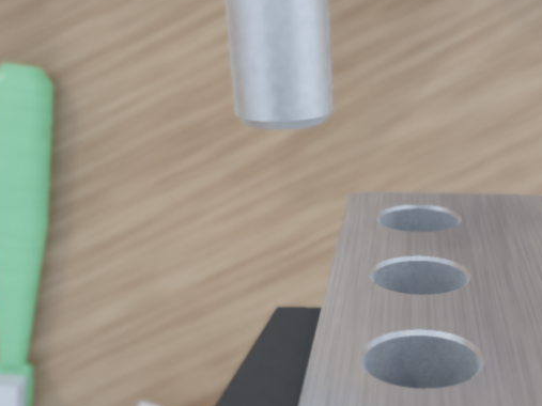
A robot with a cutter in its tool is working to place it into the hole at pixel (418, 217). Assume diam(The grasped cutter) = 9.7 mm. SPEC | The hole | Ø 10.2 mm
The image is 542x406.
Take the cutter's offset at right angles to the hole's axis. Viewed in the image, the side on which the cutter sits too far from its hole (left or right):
Left
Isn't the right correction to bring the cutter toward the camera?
No
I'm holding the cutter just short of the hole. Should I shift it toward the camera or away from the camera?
I should shift it away from the camera.
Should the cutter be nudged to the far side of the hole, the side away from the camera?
Yes
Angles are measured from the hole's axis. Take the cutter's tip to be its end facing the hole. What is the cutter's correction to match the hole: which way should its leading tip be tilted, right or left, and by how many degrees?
Left, 1.6 degrees
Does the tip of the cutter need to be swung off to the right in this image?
No.
